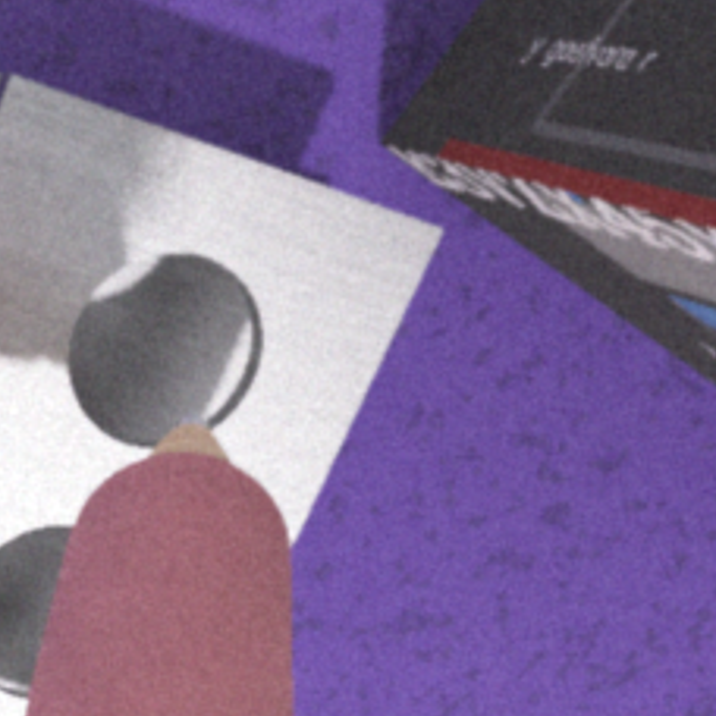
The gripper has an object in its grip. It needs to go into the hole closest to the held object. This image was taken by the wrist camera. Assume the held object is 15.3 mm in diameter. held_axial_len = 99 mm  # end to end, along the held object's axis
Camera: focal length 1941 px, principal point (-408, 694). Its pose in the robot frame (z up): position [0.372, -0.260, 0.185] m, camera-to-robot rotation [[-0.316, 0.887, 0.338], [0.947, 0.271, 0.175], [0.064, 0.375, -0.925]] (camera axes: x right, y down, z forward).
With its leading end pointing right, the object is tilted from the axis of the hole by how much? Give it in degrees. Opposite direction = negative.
+21
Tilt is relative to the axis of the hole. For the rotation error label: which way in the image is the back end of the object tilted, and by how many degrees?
Left, 21°
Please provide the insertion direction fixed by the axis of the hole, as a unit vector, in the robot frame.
[0.00, 0.00, -1.00]
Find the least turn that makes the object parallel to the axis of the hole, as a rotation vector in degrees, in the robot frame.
[-19, -11, 0]
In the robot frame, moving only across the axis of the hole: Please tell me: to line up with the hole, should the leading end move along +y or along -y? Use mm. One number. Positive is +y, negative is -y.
-3.8
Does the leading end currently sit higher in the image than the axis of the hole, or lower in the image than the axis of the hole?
lower
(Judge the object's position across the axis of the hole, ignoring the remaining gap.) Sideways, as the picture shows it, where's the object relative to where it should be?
Too far right
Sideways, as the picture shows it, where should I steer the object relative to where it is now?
Further left
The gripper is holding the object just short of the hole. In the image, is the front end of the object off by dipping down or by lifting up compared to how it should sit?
up
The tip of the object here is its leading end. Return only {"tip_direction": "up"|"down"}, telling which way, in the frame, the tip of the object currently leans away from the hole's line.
{"tip_direction": "up"}
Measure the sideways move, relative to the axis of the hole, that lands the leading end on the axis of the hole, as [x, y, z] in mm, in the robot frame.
[-4.4, -3.8, 0.0]
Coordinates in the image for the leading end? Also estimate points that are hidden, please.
(194, 421)
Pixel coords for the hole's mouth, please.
(165, 352)
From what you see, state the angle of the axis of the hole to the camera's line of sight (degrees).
23
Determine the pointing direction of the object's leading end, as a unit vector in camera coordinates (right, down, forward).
[0.30, -0.42, 0.85]
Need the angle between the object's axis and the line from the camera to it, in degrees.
18
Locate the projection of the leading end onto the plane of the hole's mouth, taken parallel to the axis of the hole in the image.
(183, 414)
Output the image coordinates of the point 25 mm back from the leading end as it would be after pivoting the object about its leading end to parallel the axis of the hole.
(312, 504)
